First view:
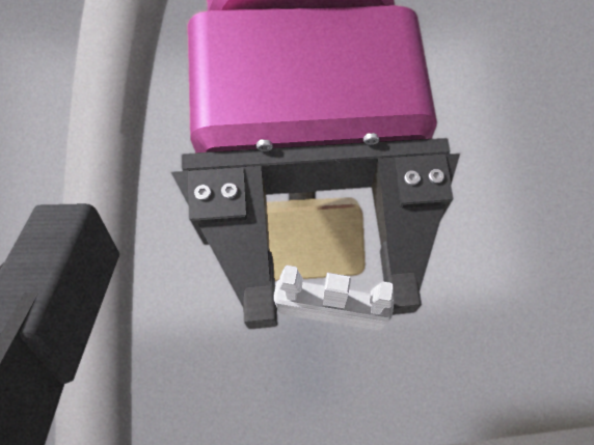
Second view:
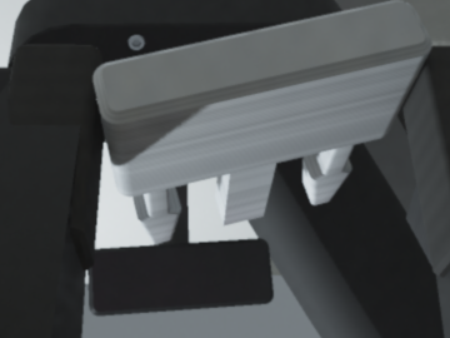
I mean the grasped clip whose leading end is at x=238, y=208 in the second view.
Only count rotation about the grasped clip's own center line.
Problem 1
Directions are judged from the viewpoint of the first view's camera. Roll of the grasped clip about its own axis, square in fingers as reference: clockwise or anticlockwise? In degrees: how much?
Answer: Clockwise, 15 deg
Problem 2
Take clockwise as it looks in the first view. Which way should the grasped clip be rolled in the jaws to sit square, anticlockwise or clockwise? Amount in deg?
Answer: Anticlockwise, 15 deg
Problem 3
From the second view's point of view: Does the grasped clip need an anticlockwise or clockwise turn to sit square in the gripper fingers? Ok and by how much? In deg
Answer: Clockwise, 15 deg
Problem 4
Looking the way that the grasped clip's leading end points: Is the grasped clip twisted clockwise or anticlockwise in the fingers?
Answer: Anticlockwise
